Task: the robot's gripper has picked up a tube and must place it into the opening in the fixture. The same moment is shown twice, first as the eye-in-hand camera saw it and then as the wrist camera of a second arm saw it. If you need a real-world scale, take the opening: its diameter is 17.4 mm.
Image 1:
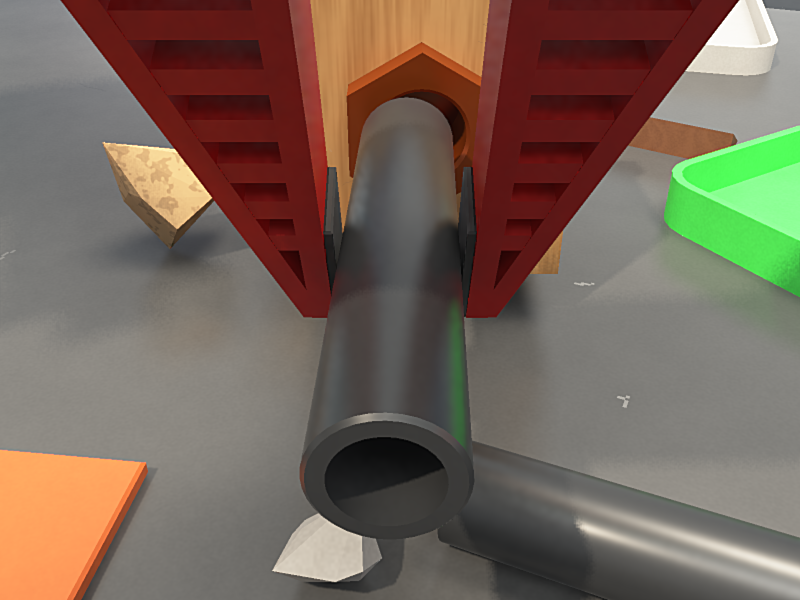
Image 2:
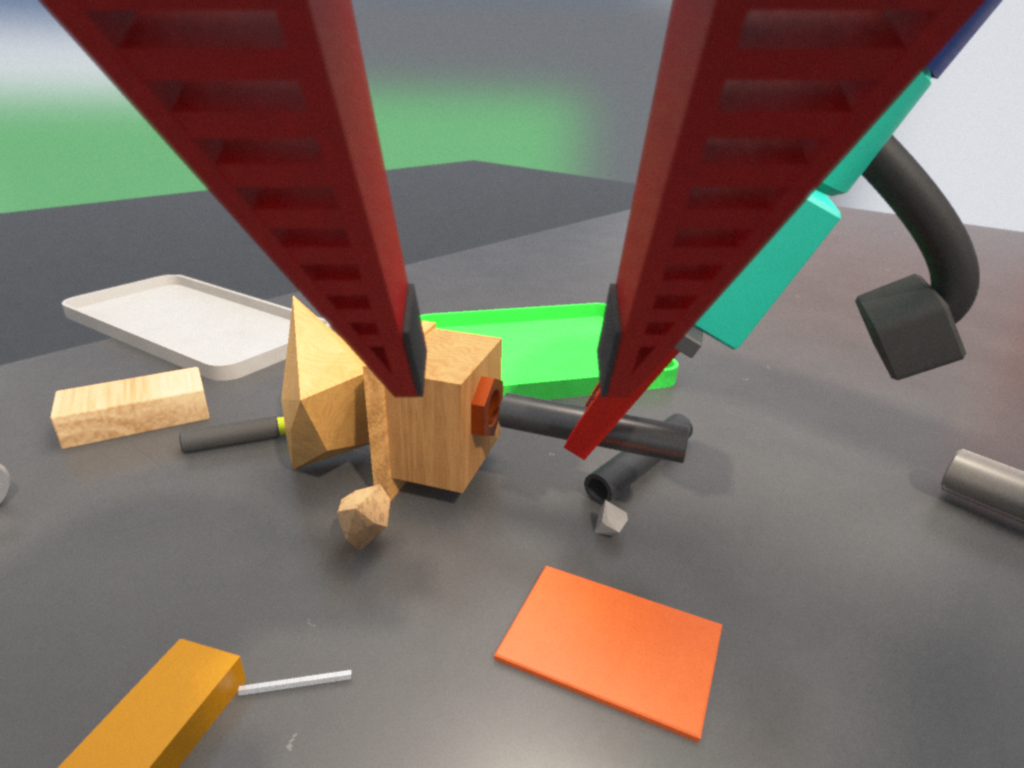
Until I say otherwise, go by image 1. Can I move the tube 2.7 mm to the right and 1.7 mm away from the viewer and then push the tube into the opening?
Yes. It's already straight, so go ahead.
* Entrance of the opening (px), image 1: (421, 137)
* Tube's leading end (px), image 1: (406, 142)
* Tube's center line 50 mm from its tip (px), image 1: (398, 287)
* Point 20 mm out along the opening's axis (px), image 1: (423, 181)
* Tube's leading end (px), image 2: (504, 409)
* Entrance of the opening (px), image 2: (494, 407)
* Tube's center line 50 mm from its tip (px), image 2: (608, 429)
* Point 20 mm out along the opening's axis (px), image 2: (533, 414)
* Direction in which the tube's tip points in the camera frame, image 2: [-0.94, -0.17, 0.29]
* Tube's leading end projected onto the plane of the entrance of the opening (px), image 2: (492, 407)
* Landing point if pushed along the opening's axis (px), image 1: (406, 129)

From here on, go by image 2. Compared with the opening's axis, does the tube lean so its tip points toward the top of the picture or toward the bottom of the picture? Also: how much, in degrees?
Up, 1°

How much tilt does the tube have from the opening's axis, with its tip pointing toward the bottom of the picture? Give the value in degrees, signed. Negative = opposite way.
-1

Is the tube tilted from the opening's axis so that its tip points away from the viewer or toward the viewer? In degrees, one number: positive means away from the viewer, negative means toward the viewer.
+1
